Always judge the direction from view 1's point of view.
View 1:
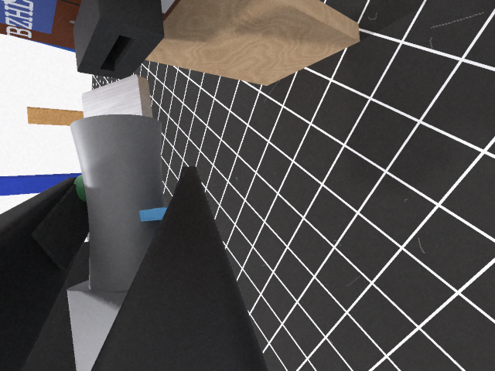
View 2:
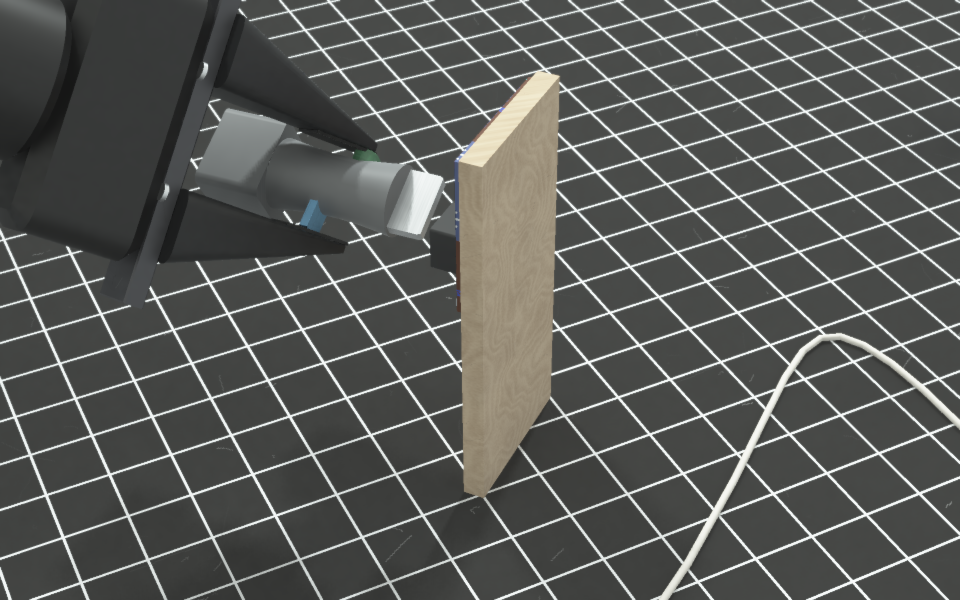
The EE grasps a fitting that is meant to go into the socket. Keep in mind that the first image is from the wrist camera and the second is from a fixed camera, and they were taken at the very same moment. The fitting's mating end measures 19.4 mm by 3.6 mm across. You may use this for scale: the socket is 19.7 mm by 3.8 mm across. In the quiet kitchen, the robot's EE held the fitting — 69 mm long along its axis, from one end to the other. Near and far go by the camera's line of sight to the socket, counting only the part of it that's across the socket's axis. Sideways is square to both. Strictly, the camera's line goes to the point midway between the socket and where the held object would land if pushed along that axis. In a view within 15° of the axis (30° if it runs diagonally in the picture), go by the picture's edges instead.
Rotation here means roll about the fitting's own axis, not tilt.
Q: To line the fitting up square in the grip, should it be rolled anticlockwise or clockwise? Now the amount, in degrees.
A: Clockwise, 19°
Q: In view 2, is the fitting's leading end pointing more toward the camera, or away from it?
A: Toward
